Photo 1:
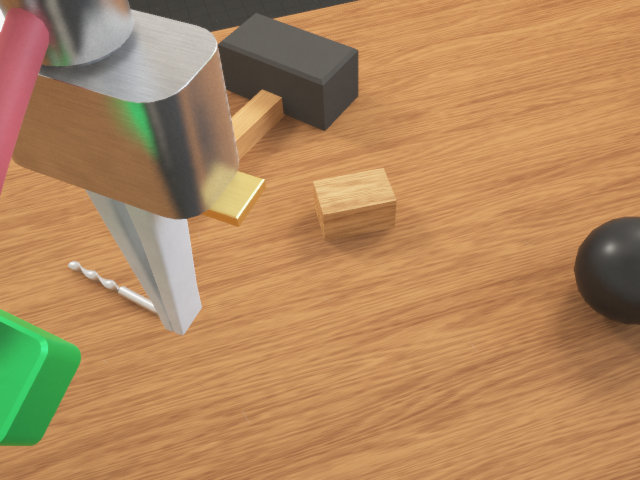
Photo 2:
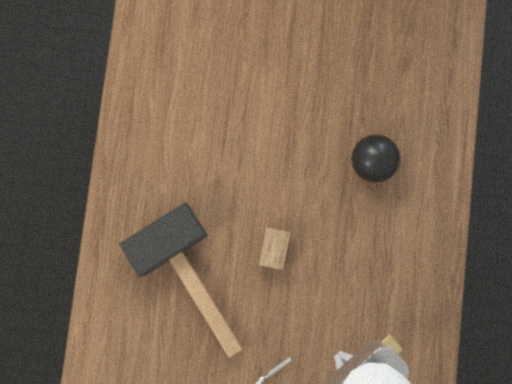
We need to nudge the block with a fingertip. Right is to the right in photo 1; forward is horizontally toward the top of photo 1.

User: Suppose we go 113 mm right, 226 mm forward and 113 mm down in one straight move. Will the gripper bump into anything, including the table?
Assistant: Yes
